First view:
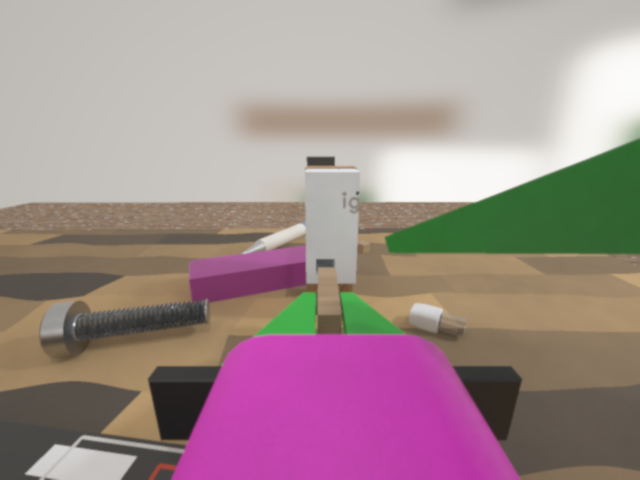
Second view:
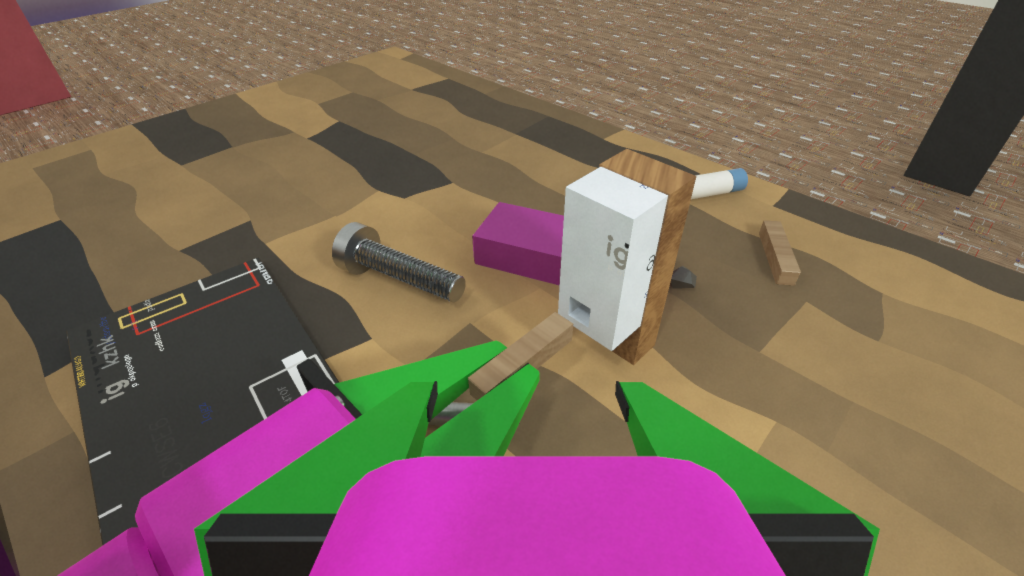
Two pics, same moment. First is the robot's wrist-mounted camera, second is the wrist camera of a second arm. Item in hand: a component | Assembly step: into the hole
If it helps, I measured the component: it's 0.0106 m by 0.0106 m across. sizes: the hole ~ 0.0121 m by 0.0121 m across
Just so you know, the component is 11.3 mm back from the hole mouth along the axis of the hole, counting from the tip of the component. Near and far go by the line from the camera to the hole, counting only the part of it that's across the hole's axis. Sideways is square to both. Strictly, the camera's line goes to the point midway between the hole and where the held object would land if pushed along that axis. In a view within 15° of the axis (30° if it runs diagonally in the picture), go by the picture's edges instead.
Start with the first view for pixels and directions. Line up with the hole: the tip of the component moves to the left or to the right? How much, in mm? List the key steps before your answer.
Leading end at [326, 275], hole at [325, 267]
Gap along the axis ≈ 11.3 mm
Pushed straight in, it lands at [326, 268]
Its miss has a component of 1.0 px to the right
Scale that way ≈ 1.55 px/mm
Offset = 1.0 / 1.55 = 0.6 mm
=> Left, 0.6 mm
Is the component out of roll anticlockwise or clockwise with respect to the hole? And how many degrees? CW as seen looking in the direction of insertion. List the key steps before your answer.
Across its leading end, its midline runs from [318, 275] to [334, 275]
Matched to the hole, that would run from [318, 275] to [334, 275]
So it's rolled about 0°
=> 0 degrees
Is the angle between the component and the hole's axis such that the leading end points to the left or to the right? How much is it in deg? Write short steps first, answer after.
Leading end at [326, 275]
50 mm back along its center line: [329, 321]
If it were straight, that would be at [329, 321]
The difference has a component of 0.0 px to the left
At about 2.24 px/mm, that's 0.0 / 2.24 = 0.0 mm
Its back end leans asin(0.0 / 50) = 0° that way
=> 0 degrees
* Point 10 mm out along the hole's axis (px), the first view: [325, 274]
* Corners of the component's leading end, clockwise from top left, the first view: [318, 267], [334, 267], [334, 282], [318, 282]
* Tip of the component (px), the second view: [564, 325]
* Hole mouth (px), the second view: [579, 312]
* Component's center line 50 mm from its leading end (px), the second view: [481, 390]
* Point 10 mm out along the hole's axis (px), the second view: [564, 323]
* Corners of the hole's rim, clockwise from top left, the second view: [569, 296], [590, 308], [588, 327], [568, 314]
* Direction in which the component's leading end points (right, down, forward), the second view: [0.71, -0.48, 0.52]
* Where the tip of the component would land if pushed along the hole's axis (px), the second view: [580, 312]
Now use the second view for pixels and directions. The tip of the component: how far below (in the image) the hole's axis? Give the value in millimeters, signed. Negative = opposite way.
0.6
